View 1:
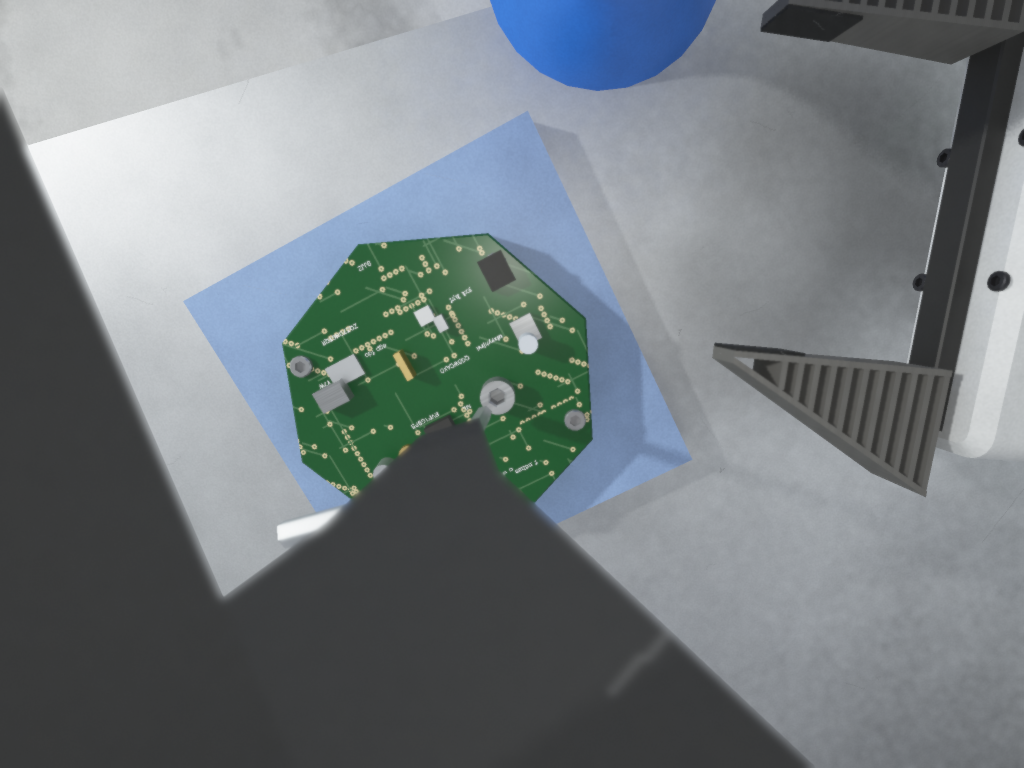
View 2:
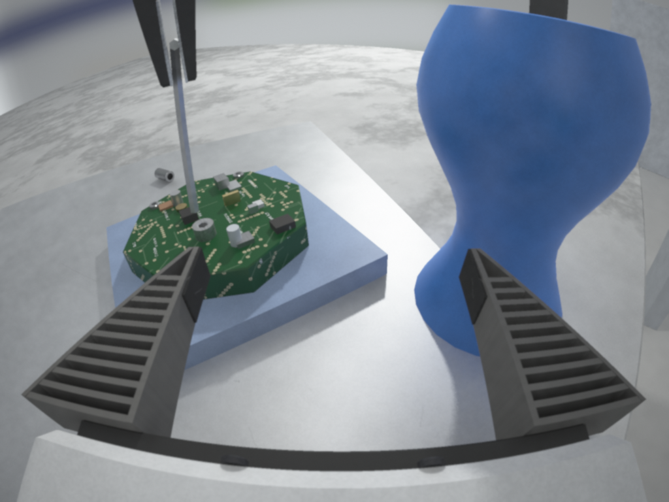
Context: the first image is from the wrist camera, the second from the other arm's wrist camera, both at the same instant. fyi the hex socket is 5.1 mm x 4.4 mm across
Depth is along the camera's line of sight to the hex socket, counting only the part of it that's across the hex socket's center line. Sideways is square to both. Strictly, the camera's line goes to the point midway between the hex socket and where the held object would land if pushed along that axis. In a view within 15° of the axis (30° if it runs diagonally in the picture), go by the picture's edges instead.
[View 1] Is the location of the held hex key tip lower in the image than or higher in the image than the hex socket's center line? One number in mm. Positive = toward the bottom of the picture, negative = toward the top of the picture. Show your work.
Tip at (484, 413), hex socket at (497, 397)
Gap along the axis ≈ 5.5 mm
Pushed straight in, it lands at (485, 408)
Its miss has a component of 10.6 px toward the bottom of the picture
Scale that way ≈ 3.15 px/mm
Offset = 10.6 / 3.15 = 3.4 mm
Answer: 3.4
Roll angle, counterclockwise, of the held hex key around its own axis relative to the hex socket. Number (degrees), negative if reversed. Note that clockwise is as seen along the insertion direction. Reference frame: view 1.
-11
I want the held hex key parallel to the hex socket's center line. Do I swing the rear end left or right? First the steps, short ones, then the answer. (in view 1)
Tip at (484, 413)
10 mm back along its center line: (481, 419)
If it were straight, that would be at (482, 422)
The difference has a component of 1.9 px left
At about 3.55 px/mm, that's 1.9 / 3.55 = 0.5 mm
Its rear end leans asin(0.5 / 10) = 3° that way, so its tip points right
Answer: right
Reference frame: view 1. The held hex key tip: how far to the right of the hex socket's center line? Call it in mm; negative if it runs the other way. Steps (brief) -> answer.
Tip at (484, 413), hex socket at (497, 397)
Gap along the axis ≈ 5.5 mm
Pushed straight in, it lands at (485, 408)
Its miss has a component of 12.1 px left
Scale that way ≈ 3.25 px/mm
Offset = 12.1 / 3.25 = 3.7 mm
Answer: -3.7
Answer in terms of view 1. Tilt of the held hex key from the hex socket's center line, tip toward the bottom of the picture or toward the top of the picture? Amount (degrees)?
5 degrees down
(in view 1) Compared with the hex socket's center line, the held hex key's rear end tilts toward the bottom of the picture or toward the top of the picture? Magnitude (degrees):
5 degrees up
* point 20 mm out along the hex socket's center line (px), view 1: (495, 415)
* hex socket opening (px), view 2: (202, 224)
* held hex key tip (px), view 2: (194, 211)
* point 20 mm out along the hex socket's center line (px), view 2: (192, 187)
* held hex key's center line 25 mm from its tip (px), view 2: (187, 162)
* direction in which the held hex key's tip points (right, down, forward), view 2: [-0.02, 0.83, 0.56]
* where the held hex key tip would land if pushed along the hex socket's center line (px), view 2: (197, 220)
